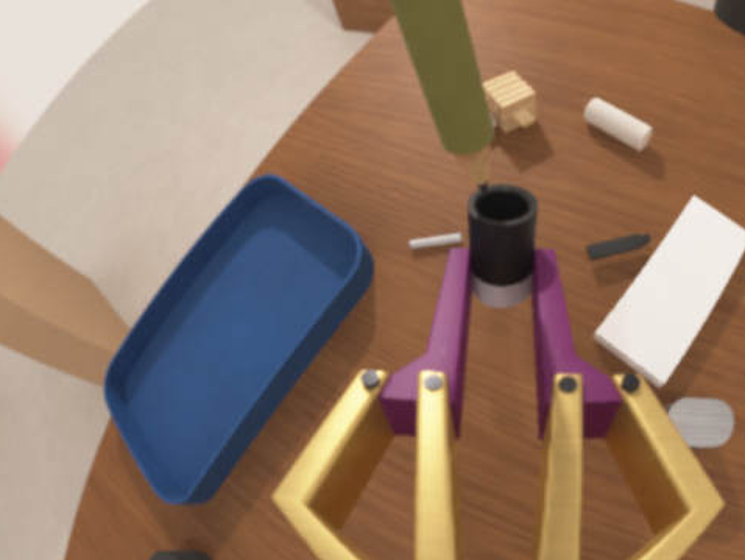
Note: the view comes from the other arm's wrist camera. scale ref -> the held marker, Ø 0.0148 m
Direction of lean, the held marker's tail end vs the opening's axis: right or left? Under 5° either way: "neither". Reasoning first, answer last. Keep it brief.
Leading end at [484, 192]
50 mm back along its center line: [441, 51]
If it were straight, that would be at [481, 31]
The difference has a component of 37.4 px left
At about 4.11 px/mm, that's 37.4 / 4.11 = 9.1 mm
Its tail end leans asin(9.1 / 50) = 10° that way, so its leading end points right
So: left

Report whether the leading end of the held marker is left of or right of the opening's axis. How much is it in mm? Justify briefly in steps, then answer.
Leading end at [484, 192], opening at [502, 203]
Gap along the axis ≈ 0.4 mm
Pushed straight in, it lands at [484, 193]
Its miss has a component of 17.6 px left
Scale that way ≈ 3.27 px/mm
Offset = 17.6 / 3.27 = 5.4 mm
So: left, 5.4 mm

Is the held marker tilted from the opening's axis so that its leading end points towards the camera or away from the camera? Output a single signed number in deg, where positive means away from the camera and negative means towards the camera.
14

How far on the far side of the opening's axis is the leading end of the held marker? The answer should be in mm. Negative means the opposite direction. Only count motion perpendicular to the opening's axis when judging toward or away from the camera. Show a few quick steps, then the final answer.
Leading end at [484, 192], opening at [502, 203]
Gap along the axis ≈ 0.4 mm
Pushed straight in, it lands at [484, 193]
Its miss has a component of 10.5 px away from the camera
Scale that way ≈ 1.87 px/mm
Offset = 10.5 / 1.87 = 5.6 mm
So: 5.6

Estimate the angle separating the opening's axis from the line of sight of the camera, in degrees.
54°

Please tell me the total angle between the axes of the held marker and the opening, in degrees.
17°
